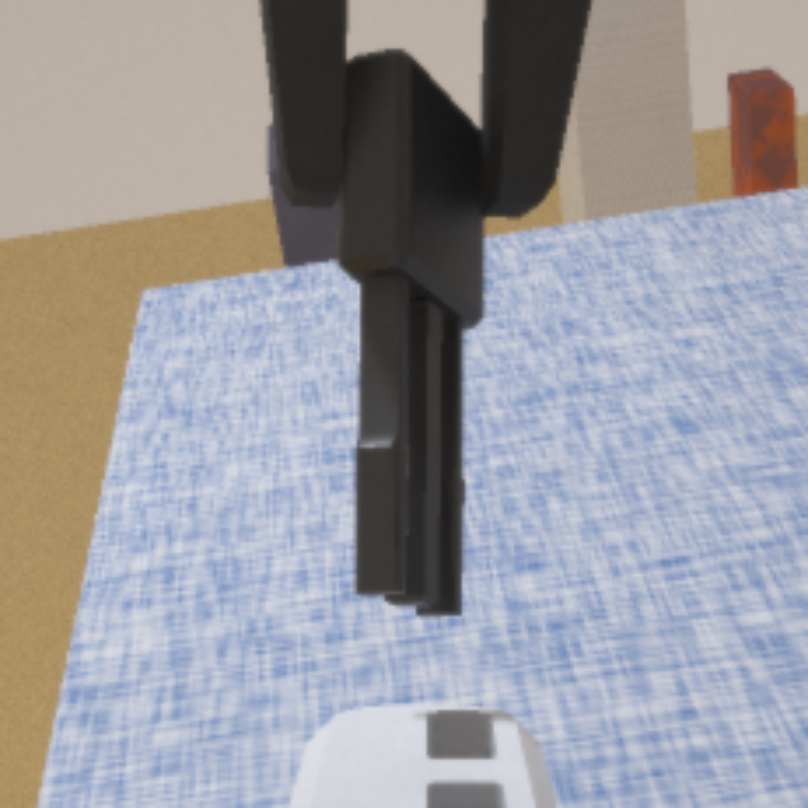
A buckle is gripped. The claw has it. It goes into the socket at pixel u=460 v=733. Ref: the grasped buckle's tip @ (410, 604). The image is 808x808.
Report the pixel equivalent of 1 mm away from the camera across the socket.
2.6
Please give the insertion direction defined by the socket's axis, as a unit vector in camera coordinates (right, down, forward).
[0.00, 0.98, 0.20]
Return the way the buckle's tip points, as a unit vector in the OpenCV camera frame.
[-0.01, 0.99, -0.10]
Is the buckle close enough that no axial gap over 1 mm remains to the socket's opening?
No
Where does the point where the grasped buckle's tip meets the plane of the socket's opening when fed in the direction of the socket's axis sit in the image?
(410, 696)
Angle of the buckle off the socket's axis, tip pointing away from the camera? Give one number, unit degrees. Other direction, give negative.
-18
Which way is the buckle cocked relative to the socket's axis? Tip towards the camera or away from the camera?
Towards
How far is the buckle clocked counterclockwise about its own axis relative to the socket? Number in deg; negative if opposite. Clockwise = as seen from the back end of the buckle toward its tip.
-23
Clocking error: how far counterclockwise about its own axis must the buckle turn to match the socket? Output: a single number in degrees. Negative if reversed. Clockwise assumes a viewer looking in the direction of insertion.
23
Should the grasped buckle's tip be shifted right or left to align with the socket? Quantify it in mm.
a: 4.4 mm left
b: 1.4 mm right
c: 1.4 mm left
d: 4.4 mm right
d
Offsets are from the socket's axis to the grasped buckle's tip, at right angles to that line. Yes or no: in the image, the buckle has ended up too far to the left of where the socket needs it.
Yes
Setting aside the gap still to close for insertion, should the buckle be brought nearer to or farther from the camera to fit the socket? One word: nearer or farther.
nearer
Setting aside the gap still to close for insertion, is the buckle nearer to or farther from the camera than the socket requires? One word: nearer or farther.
farther
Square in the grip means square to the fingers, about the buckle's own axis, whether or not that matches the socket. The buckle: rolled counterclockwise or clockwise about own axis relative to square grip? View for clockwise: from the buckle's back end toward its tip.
Clockwise
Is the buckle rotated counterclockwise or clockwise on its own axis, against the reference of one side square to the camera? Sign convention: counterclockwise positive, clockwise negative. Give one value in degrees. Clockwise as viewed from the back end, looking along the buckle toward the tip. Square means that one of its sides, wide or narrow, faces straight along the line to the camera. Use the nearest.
-23
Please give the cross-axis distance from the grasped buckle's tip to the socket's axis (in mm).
16.2 mm
